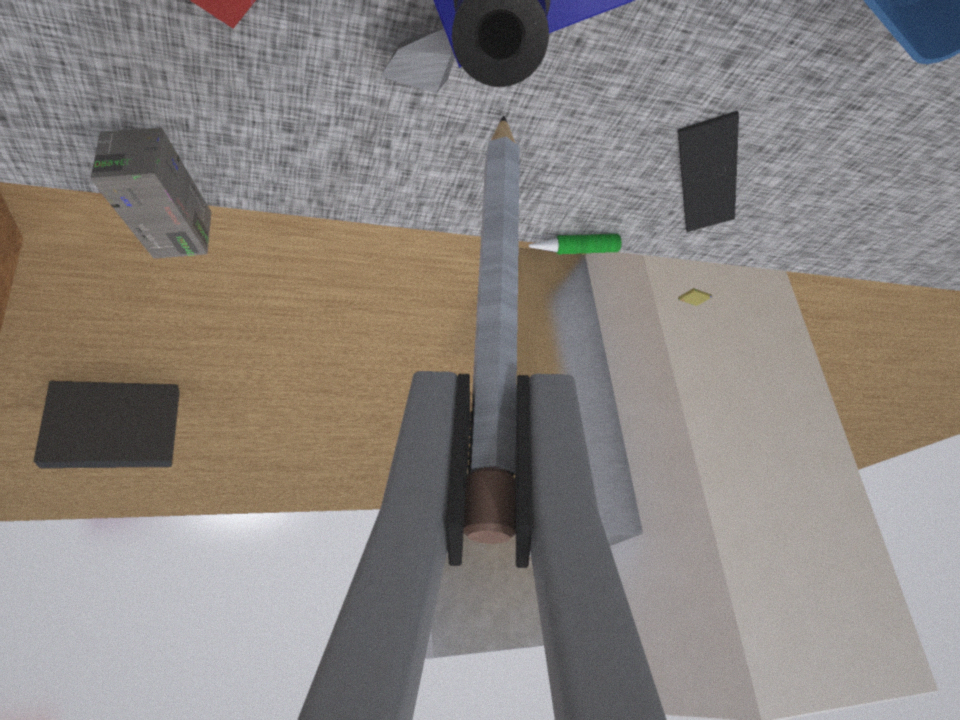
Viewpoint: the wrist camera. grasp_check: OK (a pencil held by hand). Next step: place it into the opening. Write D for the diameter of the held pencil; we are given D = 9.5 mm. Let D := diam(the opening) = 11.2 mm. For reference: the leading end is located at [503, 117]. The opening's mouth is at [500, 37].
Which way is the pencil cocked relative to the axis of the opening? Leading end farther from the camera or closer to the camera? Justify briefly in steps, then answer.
If it were straight, the pencil would be seen about 22° from end-on
It's seen about 37° from end-on
Its tail end leans 37 - 22 = 15° farther from the camera, so its leading end points closer to the camera
Answer: Closer
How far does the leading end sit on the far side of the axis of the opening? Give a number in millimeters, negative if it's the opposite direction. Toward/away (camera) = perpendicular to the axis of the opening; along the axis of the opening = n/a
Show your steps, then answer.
Leading end at [503, 117], opening at [500, 37]
Gap along the axis ≈ 0.3 mm
Pushed straight in, it lands at [503, 116]
Its miss has a component of 79.1 px farther from the camera
Scale that way ≈ 3.91 px/mm
Offset = 79.1 / 3.91 = 20.2 mm
Answer: 20.2
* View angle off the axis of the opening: 16°
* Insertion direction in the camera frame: [0.04, -0.68, 0.73]
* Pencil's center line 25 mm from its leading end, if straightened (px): [502, 158]
